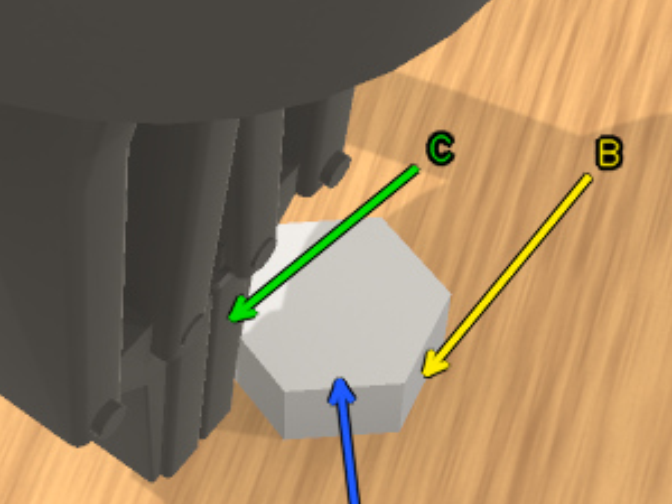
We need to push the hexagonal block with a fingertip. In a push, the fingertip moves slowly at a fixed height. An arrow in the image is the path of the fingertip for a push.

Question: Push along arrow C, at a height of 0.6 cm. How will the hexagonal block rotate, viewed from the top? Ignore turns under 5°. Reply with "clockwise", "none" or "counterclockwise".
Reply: counterclockwise
